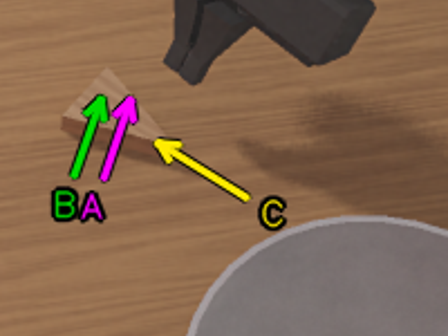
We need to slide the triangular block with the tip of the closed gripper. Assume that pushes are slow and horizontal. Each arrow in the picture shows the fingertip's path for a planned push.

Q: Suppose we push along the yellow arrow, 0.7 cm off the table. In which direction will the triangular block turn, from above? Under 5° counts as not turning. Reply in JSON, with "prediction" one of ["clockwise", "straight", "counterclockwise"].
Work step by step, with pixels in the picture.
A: The push goes from (246, 197) to (158, 143).
In the picture, it goes mostly left.
The center of mass is at (113, 116).
The push's line passes through the center of mass.
Pushing left, through the center of mass, slides it with almost no turn.
Answer: {"prediction": "straight"}
